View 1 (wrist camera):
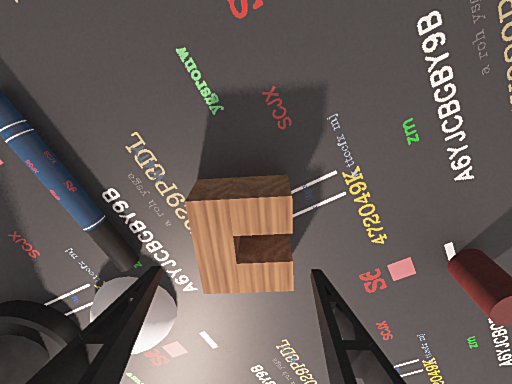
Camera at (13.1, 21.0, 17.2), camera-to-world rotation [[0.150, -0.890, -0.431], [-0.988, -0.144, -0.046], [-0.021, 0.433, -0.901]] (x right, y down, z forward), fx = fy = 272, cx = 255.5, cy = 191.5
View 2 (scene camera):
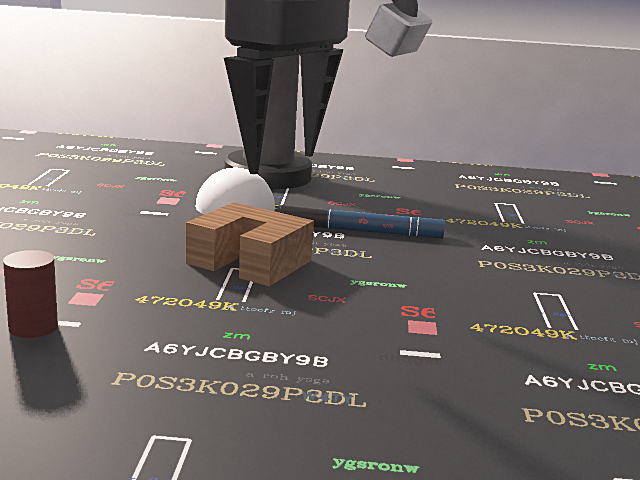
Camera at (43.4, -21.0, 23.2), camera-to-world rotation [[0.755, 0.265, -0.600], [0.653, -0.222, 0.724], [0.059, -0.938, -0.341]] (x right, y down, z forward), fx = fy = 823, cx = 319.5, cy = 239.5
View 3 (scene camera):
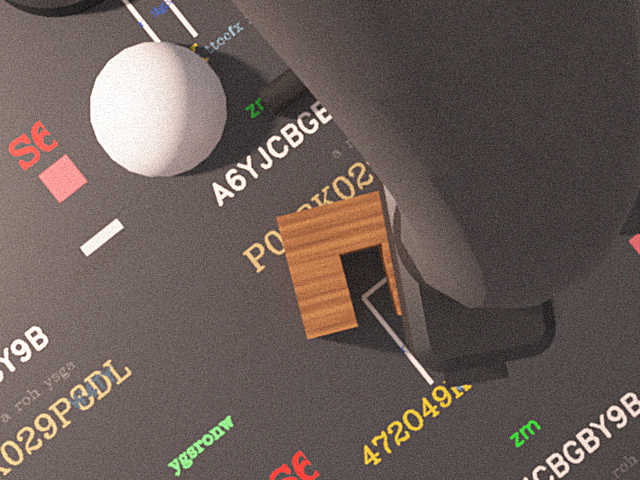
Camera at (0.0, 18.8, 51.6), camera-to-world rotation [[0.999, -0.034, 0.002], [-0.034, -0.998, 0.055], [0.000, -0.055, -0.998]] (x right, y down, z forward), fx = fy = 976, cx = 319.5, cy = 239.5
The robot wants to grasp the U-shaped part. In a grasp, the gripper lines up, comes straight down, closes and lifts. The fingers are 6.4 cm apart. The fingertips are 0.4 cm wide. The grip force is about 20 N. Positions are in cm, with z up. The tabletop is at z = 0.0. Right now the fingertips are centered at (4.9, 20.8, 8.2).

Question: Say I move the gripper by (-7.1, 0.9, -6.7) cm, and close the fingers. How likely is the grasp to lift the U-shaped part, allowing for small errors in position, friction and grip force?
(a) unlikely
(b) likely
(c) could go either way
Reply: a

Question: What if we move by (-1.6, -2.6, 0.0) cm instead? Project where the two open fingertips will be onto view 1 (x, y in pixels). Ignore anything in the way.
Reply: (219, 304) and (359, 307)

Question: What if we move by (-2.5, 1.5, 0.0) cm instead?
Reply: (129, 306) and (265, 309)

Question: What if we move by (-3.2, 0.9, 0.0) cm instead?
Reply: (143, 318) and (276, 321)

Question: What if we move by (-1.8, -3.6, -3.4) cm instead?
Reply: (244, 260) and (354, 263)
